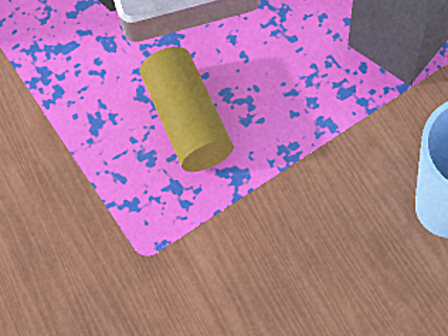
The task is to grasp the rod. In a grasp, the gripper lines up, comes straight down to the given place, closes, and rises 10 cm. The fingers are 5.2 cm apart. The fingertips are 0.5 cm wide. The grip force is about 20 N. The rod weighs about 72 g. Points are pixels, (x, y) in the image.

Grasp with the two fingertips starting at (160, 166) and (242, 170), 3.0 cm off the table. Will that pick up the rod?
No.
